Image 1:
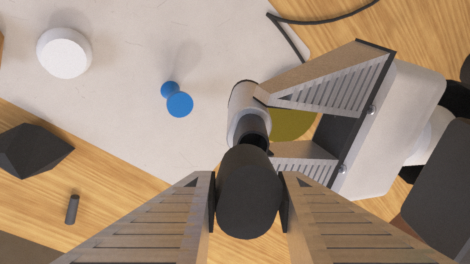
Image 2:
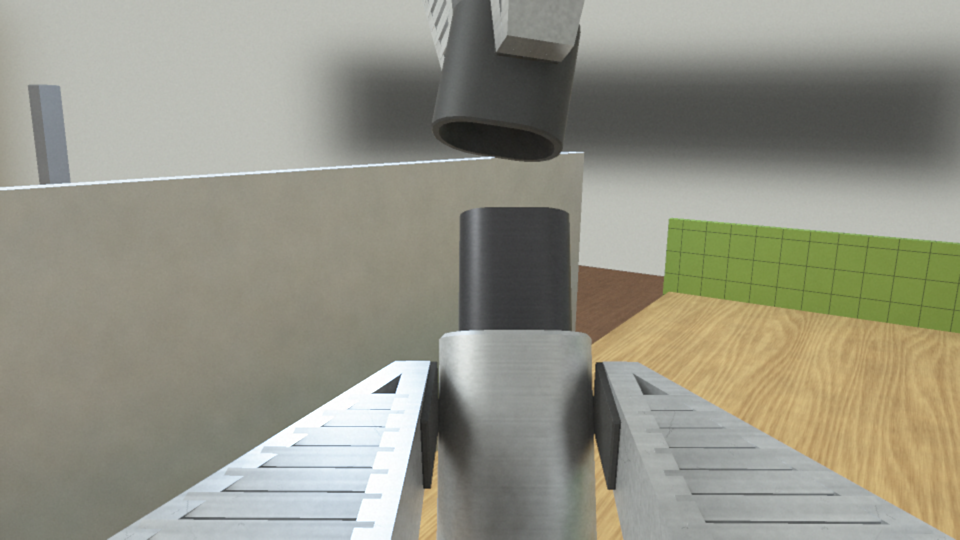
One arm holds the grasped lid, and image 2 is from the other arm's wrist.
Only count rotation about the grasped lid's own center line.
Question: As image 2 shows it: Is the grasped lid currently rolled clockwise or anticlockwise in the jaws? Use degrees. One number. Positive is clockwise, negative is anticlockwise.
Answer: -17.2
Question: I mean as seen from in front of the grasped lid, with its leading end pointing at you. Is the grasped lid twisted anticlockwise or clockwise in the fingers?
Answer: anticlockwise
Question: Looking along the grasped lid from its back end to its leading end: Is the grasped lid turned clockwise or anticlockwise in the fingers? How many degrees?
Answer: clockwise, 17.2 degrees
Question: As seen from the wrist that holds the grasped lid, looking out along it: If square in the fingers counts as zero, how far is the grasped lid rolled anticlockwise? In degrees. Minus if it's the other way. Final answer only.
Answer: -17.2
